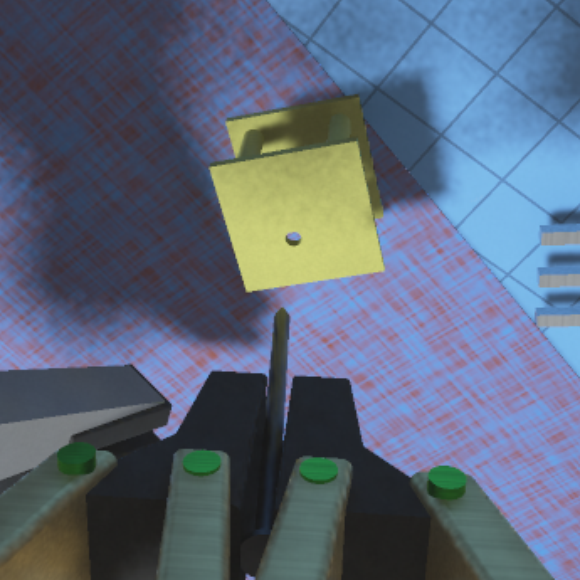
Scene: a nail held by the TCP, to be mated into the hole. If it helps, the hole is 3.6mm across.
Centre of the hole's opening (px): (293, 238)
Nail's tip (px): (282, 307)
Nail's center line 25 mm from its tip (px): (278, 370)
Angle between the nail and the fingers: 3.1 degrees
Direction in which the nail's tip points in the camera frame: [0.01, -0.32, 0.95]
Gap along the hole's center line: 26.4 mm
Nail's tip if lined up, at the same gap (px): (283, 307)
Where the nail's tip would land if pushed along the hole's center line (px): (293, 239)
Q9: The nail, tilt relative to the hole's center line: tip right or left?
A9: Left
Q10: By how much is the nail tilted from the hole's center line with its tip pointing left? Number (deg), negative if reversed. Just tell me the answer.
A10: 1.9
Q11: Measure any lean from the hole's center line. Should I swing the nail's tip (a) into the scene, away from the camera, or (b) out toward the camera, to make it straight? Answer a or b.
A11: b
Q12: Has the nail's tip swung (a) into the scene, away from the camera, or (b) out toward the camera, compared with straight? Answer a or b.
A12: a
